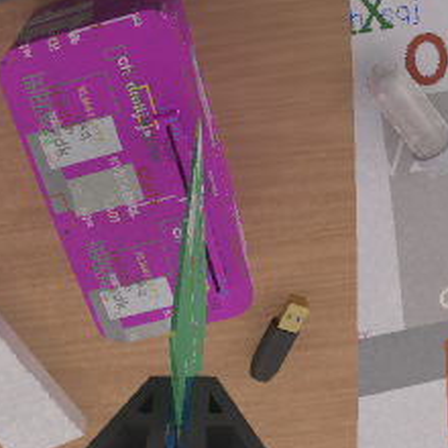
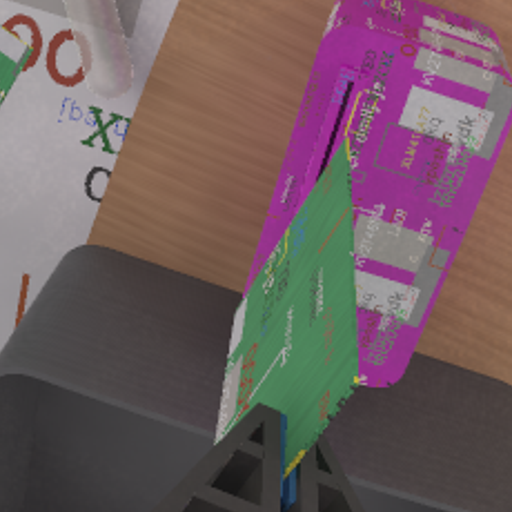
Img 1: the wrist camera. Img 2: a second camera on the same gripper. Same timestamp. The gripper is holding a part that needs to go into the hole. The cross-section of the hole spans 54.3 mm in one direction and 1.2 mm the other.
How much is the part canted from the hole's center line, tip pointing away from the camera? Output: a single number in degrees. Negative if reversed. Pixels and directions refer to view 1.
-1

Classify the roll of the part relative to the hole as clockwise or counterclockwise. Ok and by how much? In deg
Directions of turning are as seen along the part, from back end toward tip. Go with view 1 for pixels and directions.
Clockwise, 13 deg

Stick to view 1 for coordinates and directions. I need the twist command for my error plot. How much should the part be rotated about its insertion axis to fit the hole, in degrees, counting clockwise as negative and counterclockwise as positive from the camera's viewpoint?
13°

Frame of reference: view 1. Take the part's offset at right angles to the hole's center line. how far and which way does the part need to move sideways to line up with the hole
2 mm left

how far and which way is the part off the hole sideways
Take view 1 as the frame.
2 mm right

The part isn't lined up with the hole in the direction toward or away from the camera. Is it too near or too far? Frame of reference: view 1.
Too near

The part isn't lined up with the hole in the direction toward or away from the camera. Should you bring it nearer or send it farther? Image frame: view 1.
Farther

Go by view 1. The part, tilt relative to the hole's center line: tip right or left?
Right

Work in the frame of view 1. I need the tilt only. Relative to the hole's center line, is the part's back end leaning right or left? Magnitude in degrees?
Left, 5 deg

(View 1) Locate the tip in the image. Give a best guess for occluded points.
[202, 213]

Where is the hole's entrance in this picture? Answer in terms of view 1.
[194, 213]

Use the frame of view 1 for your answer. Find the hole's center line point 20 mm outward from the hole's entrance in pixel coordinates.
[196, 250]

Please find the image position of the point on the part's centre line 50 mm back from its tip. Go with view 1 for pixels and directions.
[191, 332]

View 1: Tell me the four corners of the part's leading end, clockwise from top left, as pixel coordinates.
[197, 121], [201, 120], [206, 294], [203, 294]

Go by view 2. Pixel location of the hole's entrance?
[318, 182]

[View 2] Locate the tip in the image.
[289, 228]

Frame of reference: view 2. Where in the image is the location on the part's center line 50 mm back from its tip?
[277, 359]

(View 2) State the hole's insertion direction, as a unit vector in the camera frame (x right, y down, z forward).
[0.08, -0.52, 0.85]

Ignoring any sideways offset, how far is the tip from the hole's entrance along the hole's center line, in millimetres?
14 mm

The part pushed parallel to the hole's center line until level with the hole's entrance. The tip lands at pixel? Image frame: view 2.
[296, 202]

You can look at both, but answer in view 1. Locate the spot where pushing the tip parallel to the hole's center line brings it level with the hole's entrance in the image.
[200, 188]
